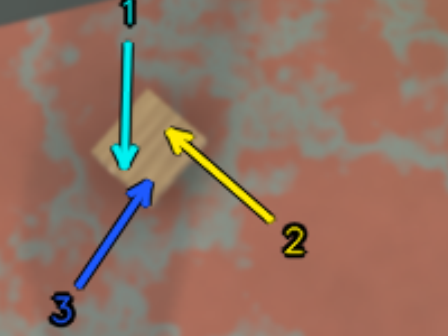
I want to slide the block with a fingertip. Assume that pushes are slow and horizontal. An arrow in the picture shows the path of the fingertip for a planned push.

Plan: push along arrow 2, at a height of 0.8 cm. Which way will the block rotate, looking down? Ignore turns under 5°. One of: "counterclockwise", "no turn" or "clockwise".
counterclockwise
